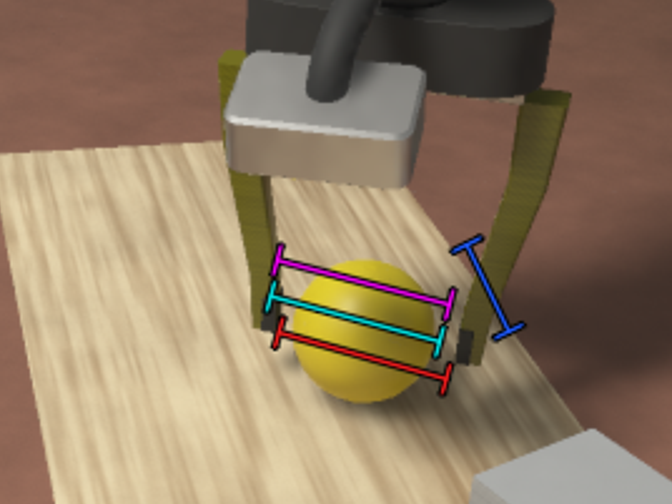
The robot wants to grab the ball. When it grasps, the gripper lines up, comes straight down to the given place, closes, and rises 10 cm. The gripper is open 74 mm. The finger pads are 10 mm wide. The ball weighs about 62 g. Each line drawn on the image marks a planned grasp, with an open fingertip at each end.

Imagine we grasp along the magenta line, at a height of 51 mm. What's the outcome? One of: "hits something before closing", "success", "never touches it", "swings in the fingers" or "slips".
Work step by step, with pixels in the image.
Open fingertips: (277, 260) and (449, 304)
Way in: clear.
The fingers overlap it by 7 mm from their tips.
They meet a corner or a slope.
That's too steep for friction to hold.
Answer: slips
